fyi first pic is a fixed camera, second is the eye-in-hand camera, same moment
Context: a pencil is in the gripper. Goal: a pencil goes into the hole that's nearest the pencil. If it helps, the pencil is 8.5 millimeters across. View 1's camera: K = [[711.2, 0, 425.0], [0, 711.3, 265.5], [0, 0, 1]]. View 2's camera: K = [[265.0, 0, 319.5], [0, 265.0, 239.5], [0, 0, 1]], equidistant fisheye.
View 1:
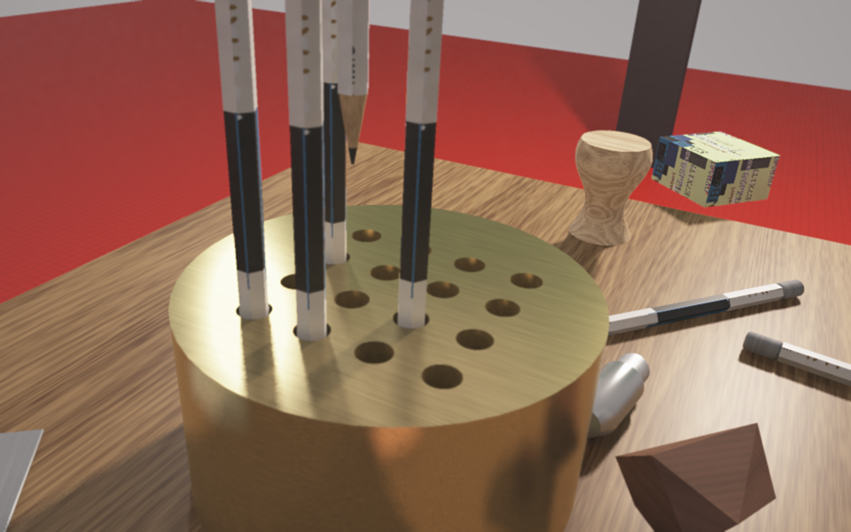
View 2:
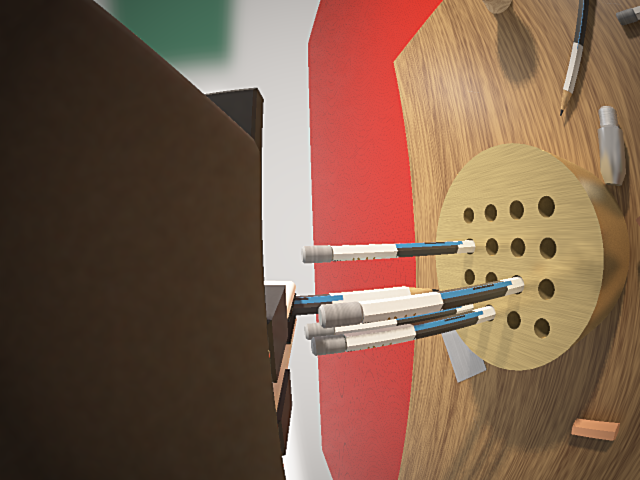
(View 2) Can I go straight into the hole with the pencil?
Yes. It's lined up and straight, so push it straight in.
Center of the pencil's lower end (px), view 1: [352, 164]
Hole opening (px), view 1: [351, 299]
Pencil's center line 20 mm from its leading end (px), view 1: [353, 87]
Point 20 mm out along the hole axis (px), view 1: [352, 236]
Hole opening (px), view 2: [491, 280]
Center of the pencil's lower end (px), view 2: [438, 290]
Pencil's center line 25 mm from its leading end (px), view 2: [395, 296]
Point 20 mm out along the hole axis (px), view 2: [468, 284]
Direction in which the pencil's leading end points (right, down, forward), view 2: [0.98, -0.03, 0.21]
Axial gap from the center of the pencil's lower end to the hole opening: 41.1 mm
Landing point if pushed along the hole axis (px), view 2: [491, 281]
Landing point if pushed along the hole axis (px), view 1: [351, 299]
